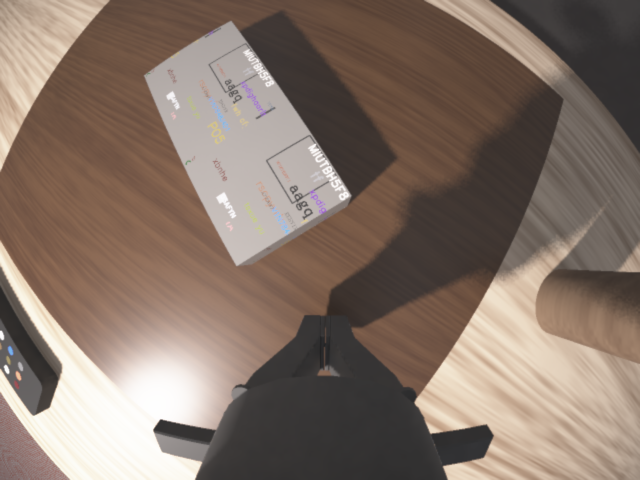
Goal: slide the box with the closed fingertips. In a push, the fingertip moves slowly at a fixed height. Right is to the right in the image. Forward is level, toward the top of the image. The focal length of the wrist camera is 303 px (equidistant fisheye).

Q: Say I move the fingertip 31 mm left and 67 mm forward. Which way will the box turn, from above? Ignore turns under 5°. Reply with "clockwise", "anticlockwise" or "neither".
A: neither

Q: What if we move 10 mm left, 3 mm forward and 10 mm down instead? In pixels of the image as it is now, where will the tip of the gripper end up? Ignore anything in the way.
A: [304, 320]

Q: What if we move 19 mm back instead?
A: [325, 369]
